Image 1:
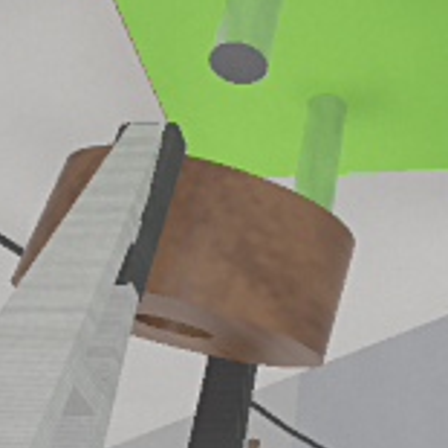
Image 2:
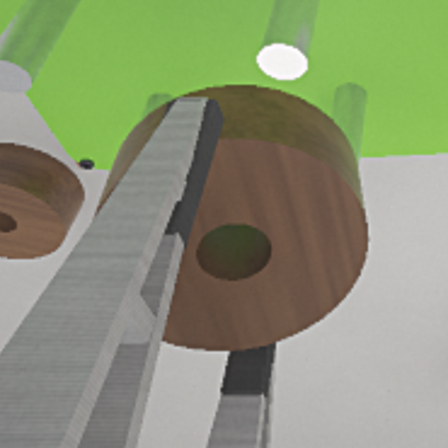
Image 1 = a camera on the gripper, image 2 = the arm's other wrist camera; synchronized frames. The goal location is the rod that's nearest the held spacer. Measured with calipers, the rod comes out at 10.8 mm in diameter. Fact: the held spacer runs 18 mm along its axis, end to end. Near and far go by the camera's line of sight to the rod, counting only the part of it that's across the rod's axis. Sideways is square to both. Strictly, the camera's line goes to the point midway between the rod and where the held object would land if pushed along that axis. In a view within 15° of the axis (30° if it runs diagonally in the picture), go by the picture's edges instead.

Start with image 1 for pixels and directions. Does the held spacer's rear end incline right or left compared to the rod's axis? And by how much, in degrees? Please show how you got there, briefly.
Leading end at (214, 208)
10 mm back along its center line: (192, 271)
If it were straight, that would be at (200, 263)
The difference has a component of 6.6 px left
At about 6.95 px/mm, that's 6.6 / 6.95 = 0.9 mm
Its rear end leans asin(0.9 / 10) = 5° that way, so its leading end points right
Answer: Left, 5°
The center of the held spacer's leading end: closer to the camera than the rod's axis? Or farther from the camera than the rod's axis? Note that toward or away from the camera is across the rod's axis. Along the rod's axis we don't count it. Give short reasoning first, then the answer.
Image 1: leading end at (214, 208), rod at (238, 63)
Image 2: leading end at (239, 188), rod at (282, 62)
Let g be the gap along the axis, d the offset away from image 1's camera, and s the offset to the right in image 1
s ≈ 2.2 mm
In image 1 it looks 22.6 mm out along the axis: 0.71 g + 0.7 d - 0.01 s = 22.6
In image 2 it looks 25.2 mm out along the axis: 0.72 g - 0.7 d - 0.02 s = 25.2
Solving: g = 33.5 mm, d = -1.6 mm
Answer: Closer
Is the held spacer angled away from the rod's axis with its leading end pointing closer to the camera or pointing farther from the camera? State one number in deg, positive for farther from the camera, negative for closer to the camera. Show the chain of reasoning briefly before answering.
If it were straight, the held spacer would be seen about 55° from end-on
It's seen about 75° from end-on
Its rear end leans 75 - 55 = 20° farther from the camera, so its leading end points closer to the camera
Answer: -20
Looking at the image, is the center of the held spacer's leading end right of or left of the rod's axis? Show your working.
Leading end at (214, 208), rod at (238, 63)
Gap along the axis ≈ 33.5 mm
Pushed straight on, it lands at (251, 60)
Its miss has a component of 12.1 px right
Scale that way ≈ 5.59 px/mm
Offset = 12.1 / 5.59 = 2.2 mm
Answer: Right
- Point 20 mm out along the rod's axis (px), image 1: (216, 146)
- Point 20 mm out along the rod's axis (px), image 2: (265, 130)
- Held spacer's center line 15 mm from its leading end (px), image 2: (235, 239)
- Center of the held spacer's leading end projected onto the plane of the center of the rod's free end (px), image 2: (271, 65)
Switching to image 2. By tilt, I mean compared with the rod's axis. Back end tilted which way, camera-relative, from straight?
Toward the camera.
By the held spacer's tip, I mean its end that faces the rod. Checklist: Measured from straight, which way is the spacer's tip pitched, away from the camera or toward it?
The tip is pitched 20° away from the camera.
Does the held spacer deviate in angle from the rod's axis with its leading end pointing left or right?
Left
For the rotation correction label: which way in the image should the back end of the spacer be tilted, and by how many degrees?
Left, 6°
